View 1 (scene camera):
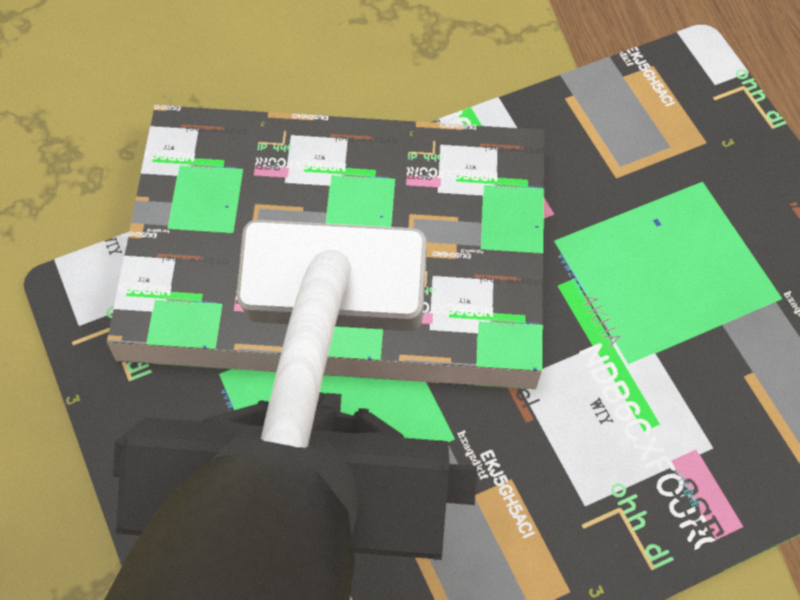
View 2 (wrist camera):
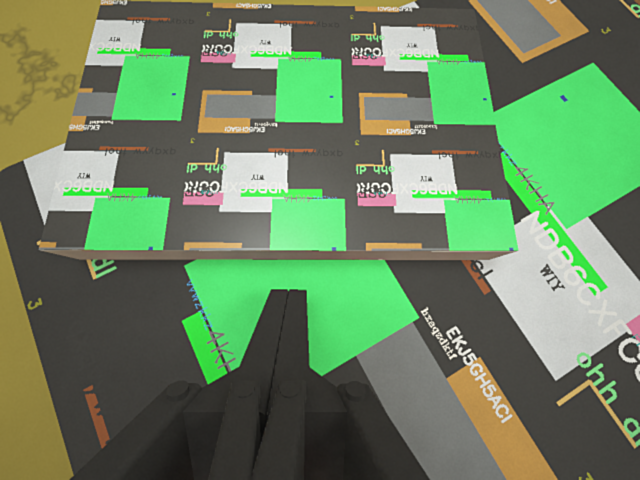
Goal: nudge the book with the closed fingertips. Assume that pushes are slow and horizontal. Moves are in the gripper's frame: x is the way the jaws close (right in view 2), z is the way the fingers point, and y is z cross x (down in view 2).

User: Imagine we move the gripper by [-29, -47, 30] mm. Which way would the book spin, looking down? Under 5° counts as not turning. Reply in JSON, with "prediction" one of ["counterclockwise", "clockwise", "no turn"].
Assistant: {"prediction": "clockwise"}

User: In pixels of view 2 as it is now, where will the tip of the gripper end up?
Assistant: [231, 189]

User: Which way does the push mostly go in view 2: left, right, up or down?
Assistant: up

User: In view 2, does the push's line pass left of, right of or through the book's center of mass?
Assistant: Left of it
